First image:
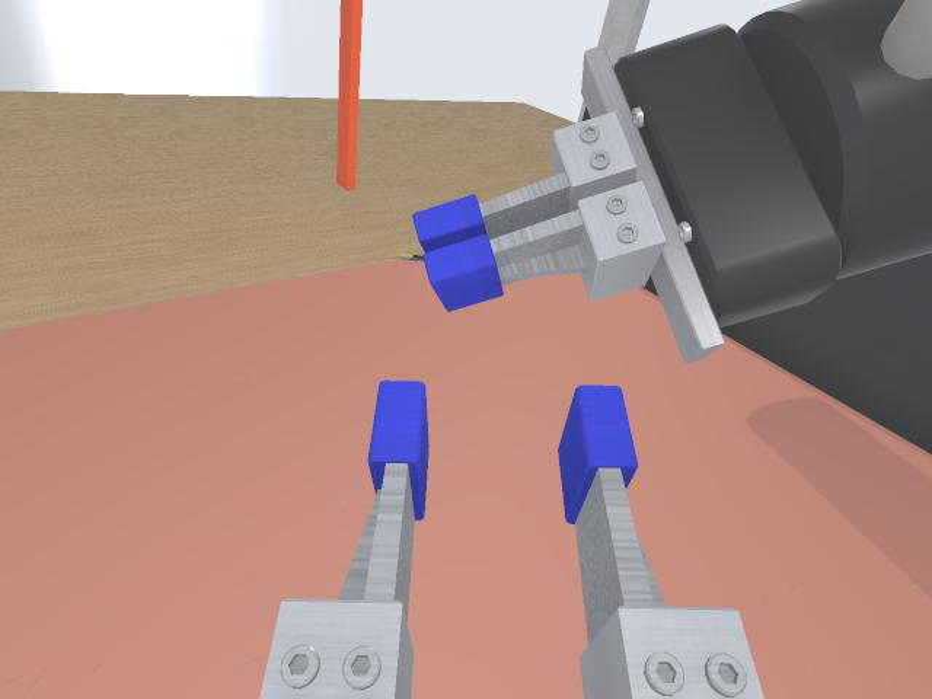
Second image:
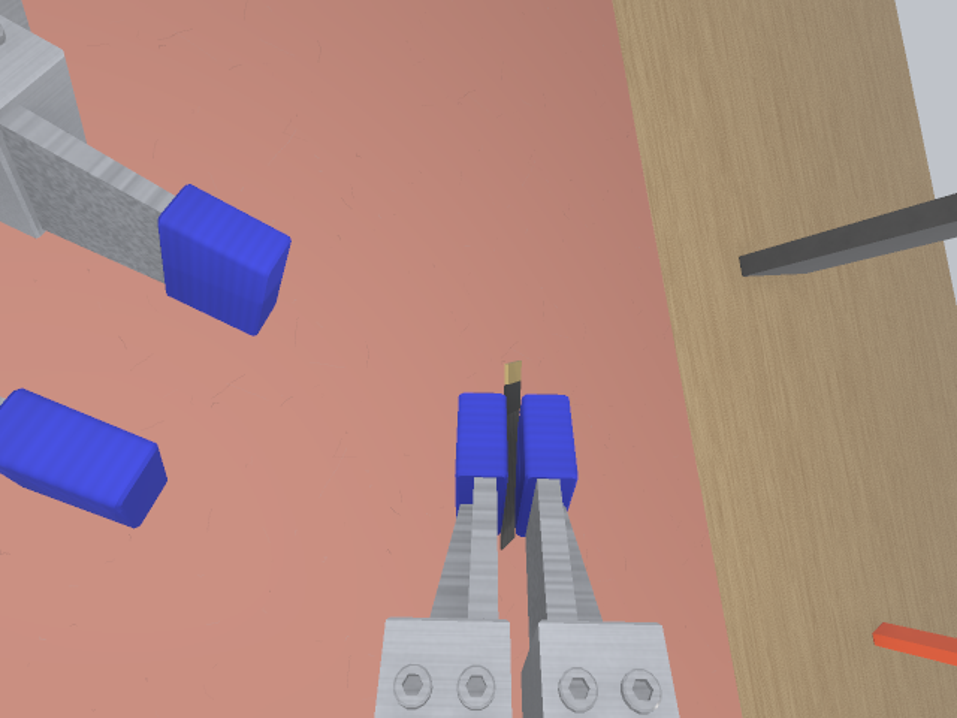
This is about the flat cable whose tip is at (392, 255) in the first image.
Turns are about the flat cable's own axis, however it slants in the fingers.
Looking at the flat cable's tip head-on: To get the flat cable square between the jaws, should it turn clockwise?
no

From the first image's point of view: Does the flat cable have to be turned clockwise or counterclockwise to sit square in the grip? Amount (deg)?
25.5° counterclockwise

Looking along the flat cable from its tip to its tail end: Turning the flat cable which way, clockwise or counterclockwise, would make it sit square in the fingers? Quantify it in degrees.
25.5° counterclockwise

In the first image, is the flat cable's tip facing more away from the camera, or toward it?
toward

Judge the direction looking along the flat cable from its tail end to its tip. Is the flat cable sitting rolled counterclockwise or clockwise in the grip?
counterclockwise
